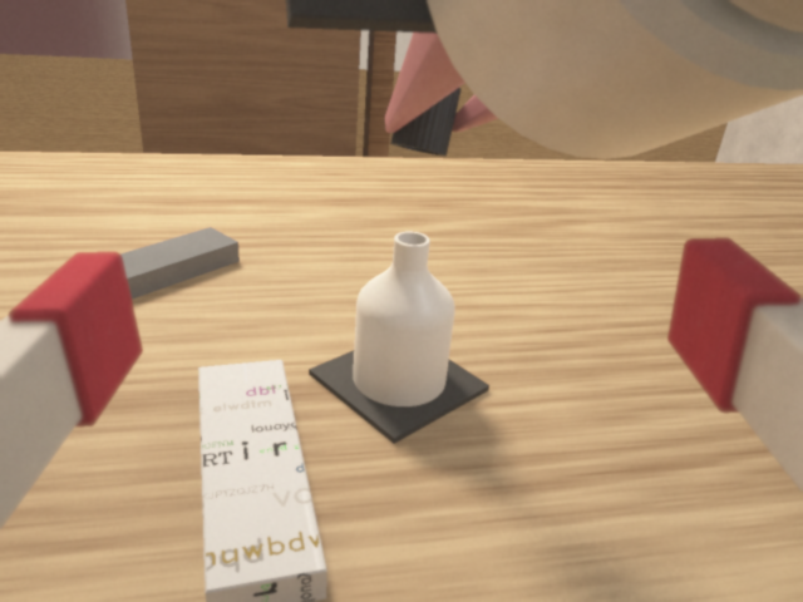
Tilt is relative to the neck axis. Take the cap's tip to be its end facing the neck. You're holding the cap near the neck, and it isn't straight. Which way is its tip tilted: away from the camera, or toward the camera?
toward

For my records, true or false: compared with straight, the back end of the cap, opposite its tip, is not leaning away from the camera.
False

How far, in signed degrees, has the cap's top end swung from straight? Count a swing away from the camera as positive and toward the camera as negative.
+21°

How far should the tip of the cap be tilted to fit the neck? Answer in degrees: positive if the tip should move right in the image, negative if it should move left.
+7°

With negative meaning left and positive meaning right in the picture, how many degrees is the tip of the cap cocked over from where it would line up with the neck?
-7°

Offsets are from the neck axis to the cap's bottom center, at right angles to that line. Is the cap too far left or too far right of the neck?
left
